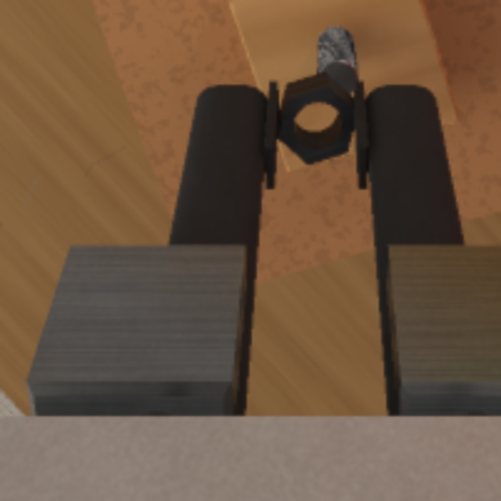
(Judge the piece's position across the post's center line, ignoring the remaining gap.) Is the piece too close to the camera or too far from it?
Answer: Too far

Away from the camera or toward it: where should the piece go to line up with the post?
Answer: Toward it

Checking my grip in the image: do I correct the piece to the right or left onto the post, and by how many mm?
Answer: Right, 4.4 mm
